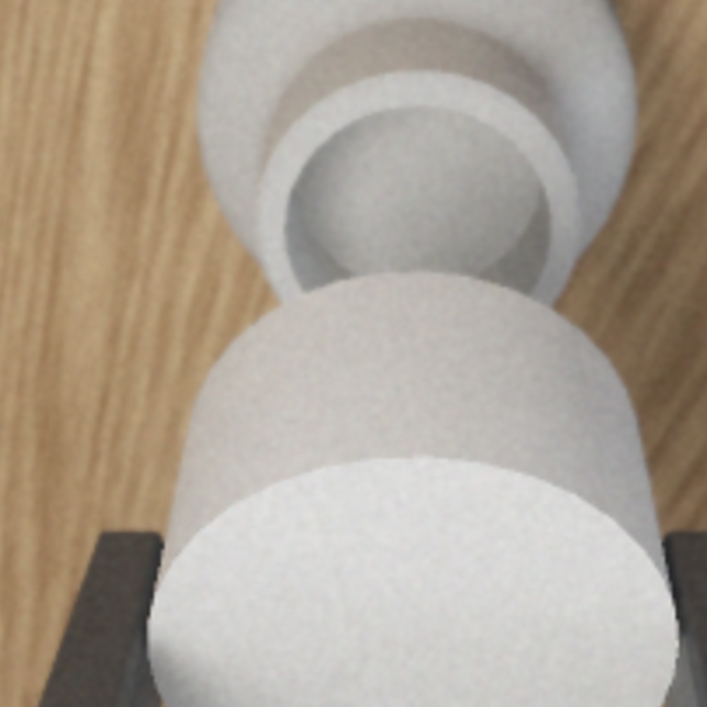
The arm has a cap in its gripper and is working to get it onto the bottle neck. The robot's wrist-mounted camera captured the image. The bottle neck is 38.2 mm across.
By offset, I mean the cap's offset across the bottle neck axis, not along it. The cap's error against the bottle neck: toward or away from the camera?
Away
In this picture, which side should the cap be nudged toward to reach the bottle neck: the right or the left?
It should be nudged toward the right.
